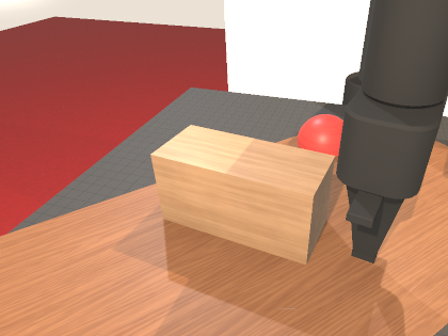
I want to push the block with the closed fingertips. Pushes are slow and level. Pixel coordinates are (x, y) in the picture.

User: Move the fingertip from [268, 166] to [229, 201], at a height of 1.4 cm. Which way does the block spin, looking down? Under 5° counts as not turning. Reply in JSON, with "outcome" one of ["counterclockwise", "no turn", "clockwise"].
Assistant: {"outcome": "counterclockwise"}
